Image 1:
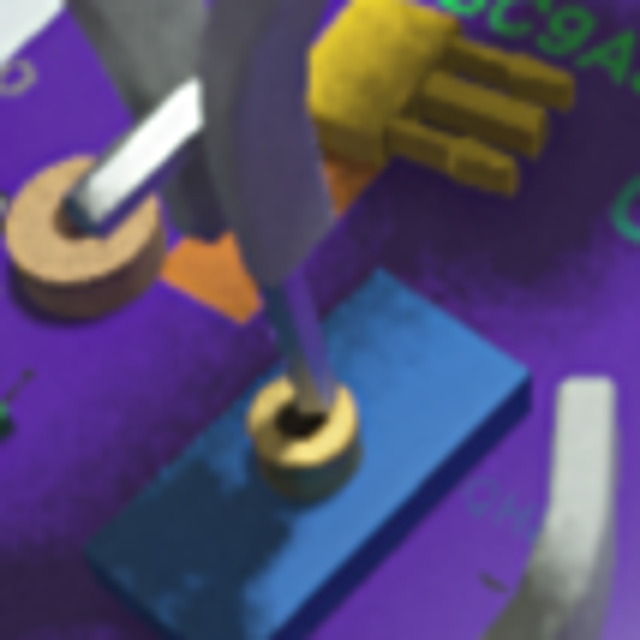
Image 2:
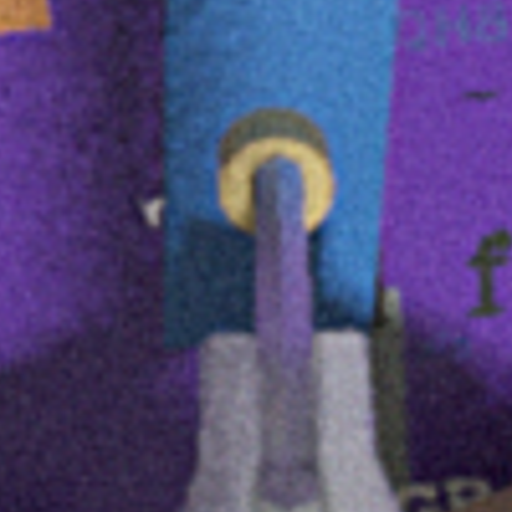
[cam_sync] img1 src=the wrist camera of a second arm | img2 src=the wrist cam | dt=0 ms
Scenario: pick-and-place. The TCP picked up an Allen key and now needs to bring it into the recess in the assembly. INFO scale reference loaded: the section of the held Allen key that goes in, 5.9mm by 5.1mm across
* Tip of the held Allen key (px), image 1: x=316, y=396
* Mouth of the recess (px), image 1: x=301, y=417
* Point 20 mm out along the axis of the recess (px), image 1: x=275, y=314
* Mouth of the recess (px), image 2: x=277, y=191
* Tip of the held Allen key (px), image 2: x=279, y=176
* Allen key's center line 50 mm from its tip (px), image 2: x=289, y=493
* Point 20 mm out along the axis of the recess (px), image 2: x=285, y=294
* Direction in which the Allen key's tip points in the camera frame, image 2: [0.00, -0.60, 0.80]
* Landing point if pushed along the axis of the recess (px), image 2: x=278, y=170
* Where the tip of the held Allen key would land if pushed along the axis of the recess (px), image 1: x=317, y=402

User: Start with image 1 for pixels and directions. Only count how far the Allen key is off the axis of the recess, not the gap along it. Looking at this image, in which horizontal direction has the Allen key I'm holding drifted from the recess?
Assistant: To the right.

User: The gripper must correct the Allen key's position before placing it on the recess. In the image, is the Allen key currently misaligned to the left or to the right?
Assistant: To the right

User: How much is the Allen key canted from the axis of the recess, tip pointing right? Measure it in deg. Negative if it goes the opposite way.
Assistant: 3

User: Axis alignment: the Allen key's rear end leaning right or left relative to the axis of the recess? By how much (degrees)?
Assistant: Left, 3 deg

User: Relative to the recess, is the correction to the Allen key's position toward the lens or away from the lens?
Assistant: Toward the lens

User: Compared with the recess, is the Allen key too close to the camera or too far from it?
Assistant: Too far

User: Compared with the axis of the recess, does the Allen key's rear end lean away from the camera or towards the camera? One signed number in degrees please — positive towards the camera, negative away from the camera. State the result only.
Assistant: 0

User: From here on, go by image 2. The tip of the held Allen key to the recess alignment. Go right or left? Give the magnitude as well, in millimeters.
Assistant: Left, 0.4 mm
